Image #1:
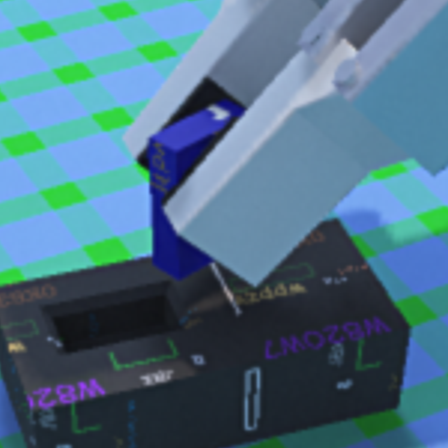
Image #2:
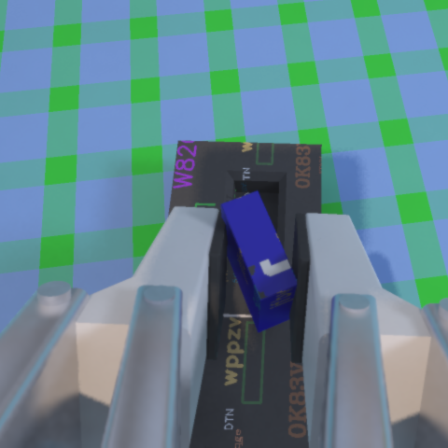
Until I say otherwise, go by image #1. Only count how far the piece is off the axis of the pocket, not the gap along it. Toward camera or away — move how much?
7.8 mm toward the camera.
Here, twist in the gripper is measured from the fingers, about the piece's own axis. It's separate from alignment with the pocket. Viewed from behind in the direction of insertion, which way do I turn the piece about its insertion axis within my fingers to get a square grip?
Clockwise
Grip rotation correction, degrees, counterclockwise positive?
-25°
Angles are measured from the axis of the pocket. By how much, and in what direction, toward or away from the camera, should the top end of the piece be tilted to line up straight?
3° toward the camera
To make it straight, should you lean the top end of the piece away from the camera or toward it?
toward
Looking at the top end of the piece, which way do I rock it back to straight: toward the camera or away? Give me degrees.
Toward the camera, 3°
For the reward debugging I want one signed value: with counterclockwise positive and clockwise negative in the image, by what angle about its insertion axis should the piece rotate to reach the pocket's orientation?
-25°
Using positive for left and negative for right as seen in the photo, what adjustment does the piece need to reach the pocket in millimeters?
+18.0 mm
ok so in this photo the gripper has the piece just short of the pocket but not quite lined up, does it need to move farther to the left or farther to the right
farther to the left
